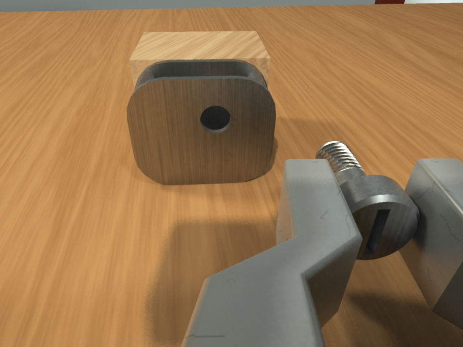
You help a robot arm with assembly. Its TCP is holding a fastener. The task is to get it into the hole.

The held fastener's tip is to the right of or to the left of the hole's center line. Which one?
right
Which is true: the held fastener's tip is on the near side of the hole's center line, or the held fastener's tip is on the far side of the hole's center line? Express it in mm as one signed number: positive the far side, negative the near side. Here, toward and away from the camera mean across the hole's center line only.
11.4
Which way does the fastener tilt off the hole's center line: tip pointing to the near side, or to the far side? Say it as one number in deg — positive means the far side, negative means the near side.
2
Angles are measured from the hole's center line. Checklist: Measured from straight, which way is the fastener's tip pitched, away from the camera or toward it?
The tip is pitched 2° away from the camera.
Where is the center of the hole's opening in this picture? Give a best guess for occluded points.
[215, 119]
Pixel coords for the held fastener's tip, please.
[331, 154]
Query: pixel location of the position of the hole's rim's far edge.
[220, 132]
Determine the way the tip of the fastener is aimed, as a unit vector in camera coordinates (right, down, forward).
[-0.05, -0.57, 0.82]
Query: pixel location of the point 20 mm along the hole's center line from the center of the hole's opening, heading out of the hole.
[218, 152]
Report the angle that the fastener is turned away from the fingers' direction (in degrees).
2
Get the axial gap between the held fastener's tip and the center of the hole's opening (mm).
22.5
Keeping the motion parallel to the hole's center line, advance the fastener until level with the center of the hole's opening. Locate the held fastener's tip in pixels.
[311, 118]
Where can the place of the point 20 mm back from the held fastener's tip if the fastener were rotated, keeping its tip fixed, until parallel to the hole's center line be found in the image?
[358, 200]
